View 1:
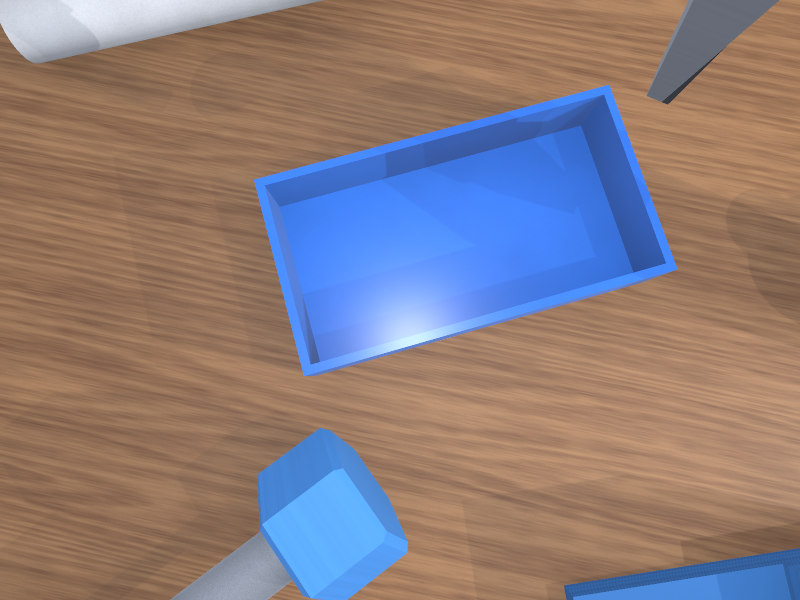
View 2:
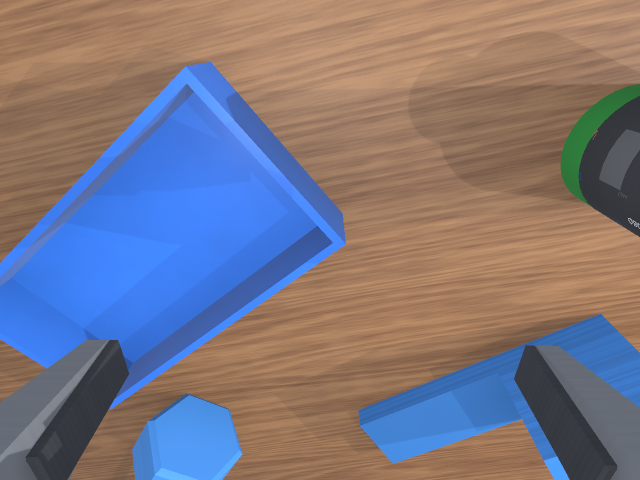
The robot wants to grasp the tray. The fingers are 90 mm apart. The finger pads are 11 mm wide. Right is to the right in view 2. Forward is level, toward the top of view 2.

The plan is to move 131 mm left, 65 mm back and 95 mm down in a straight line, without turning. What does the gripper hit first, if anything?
The tray
